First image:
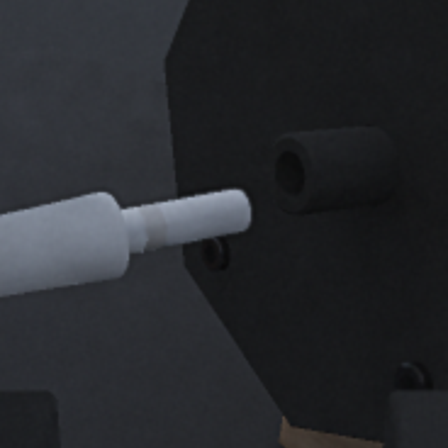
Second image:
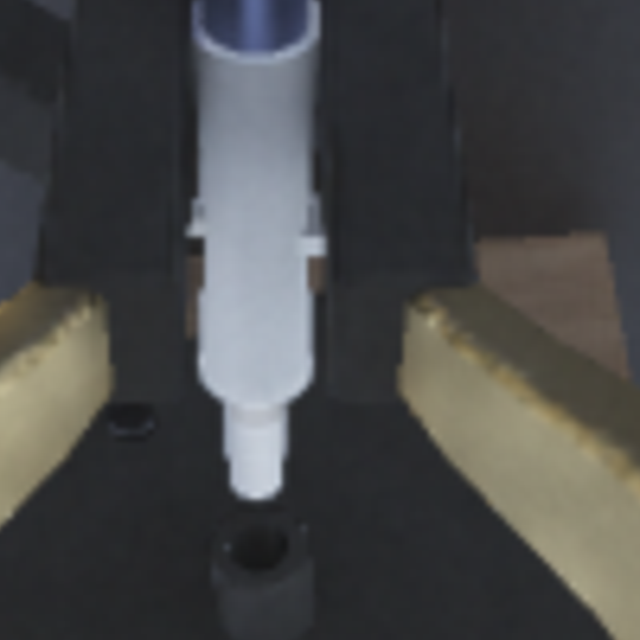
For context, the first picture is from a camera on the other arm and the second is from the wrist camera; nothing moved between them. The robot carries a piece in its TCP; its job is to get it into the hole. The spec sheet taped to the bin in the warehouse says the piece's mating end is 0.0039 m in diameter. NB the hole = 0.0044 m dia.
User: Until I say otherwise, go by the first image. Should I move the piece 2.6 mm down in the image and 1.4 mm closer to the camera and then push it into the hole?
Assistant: Not yet. That move goes the wrong way. Tilt the piece's back end 3 deg up in the image and 5 deg closer to the camera, pivoting on its tip. Move the piece 2.6 mm up in the image and 1.4 mm closer to the camera. Then guide it straight in.
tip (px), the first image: (239, 209)
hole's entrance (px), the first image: (289, 174)
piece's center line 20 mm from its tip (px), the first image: (38, 248)
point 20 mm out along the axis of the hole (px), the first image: (104, 195)
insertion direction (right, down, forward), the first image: [0.80, -0.10, 0.59]
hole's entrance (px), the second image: (258, 546)
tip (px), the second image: (255, 478)
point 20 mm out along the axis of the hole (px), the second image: (239, 403)
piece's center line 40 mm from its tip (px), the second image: (255, 66)
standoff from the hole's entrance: 5.2 mm
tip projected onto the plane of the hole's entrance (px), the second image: (260, 512)
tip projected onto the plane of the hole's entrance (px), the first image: (283, 204)
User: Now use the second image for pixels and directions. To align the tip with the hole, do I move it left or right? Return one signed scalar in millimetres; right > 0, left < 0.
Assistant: -0.5
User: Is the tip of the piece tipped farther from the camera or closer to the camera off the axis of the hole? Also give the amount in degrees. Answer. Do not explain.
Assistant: closer, 5 deg
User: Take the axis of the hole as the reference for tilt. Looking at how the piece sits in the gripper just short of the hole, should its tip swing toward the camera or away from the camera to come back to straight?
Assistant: Its tip should swing 5° away from the camera.
